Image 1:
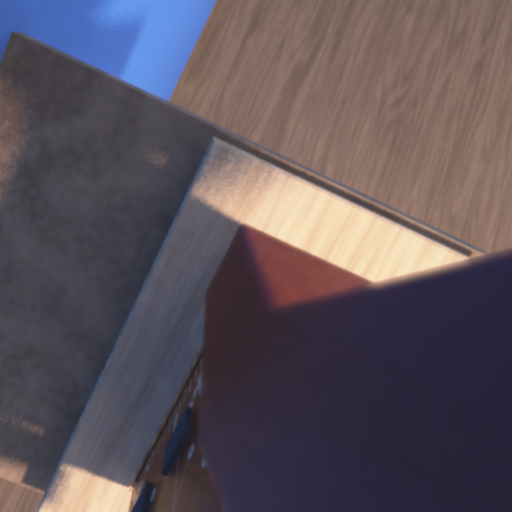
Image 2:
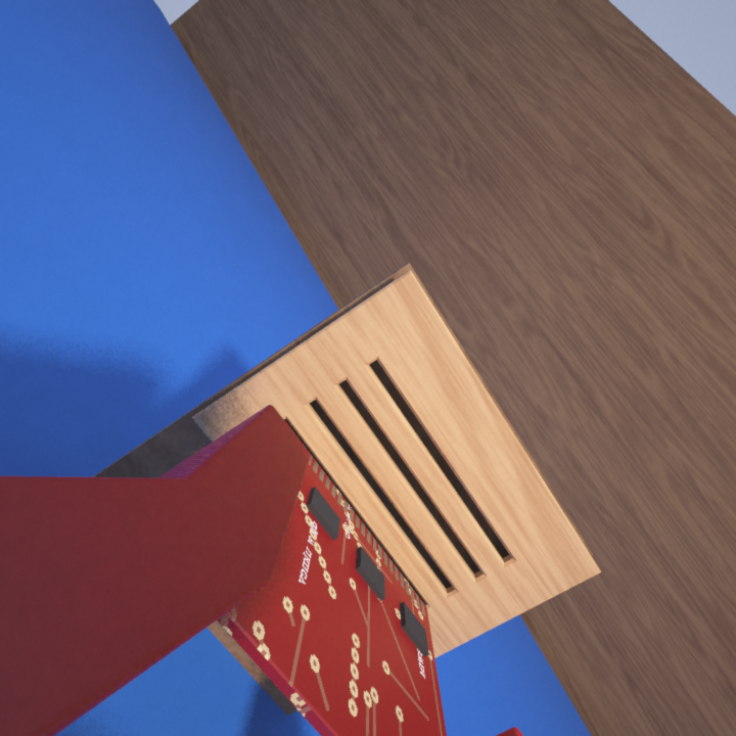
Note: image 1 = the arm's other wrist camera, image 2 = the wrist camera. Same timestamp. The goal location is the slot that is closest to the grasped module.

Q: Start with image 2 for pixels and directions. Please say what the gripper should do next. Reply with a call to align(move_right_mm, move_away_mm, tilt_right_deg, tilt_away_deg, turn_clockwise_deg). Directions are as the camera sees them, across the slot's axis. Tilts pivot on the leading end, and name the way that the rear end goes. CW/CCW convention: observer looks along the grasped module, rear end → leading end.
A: align(0.0, 0.1, 0, 0, 0)

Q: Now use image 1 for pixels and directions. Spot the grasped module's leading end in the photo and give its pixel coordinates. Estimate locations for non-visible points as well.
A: [198, 373]

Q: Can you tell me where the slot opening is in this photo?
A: [198, 373]

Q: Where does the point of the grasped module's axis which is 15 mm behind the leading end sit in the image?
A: [194, 438]

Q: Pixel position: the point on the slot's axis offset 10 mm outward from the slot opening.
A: [195, 413]

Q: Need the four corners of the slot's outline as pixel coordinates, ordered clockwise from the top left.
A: [262, 236], [273, 242], [141, 492], [131, 488]

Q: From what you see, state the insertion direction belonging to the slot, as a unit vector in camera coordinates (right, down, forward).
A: [0.01, -0.24, 0.97]

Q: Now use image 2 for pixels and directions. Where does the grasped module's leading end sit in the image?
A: [356, 520]

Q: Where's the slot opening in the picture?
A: [356, 520]

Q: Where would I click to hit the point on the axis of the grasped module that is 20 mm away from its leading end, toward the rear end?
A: [352, 596]

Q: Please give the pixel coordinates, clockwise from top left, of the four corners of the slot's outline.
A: [278, 425], [286, 420], [426, 605], [419, 609]

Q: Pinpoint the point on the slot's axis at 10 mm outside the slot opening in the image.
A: [354, 553]

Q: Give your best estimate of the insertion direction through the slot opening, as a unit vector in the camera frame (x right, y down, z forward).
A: [0.01, -0.24, 0.97]

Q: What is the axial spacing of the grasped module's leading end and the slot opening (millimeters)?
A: 0.2

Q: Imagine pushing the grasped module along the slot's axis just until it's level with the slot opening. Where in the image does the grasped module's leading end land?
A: [356, 520]

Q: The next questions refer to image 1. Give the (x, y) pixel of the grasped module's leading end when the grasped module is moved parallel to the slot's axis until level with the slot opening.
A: [198, 373]
